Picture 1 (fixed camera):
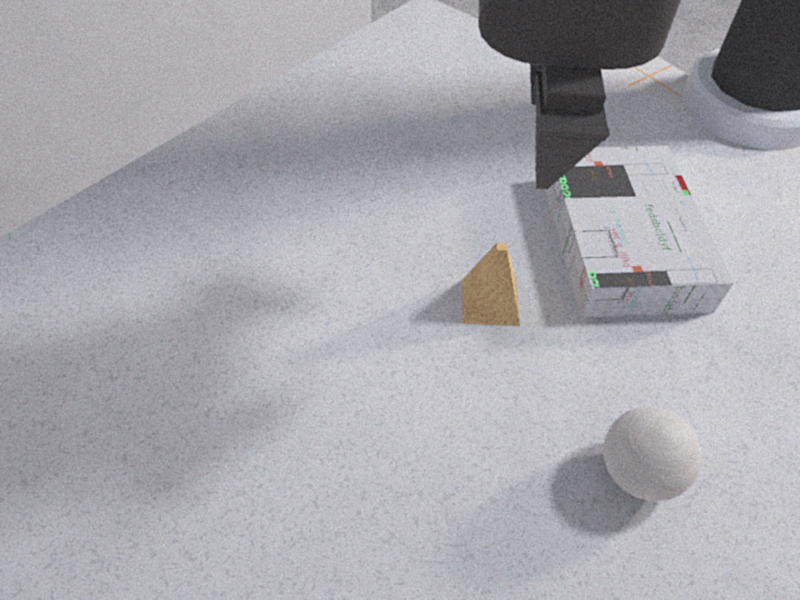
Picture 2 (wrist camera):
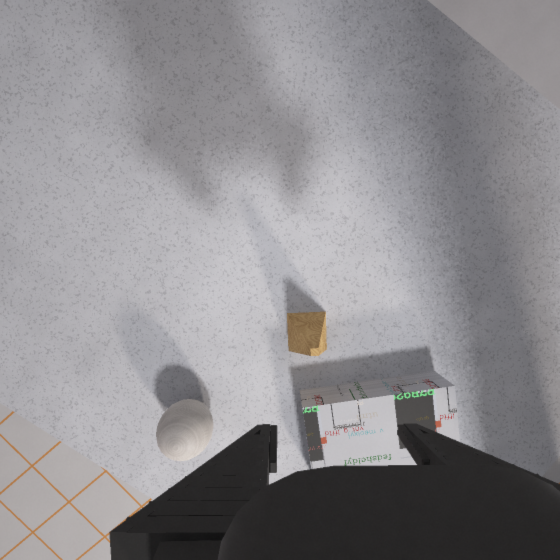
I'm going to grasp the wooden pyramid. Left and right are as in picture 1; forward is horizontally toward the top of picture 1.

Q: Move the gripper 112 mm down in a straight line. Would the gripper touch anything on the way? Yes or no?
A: Yes
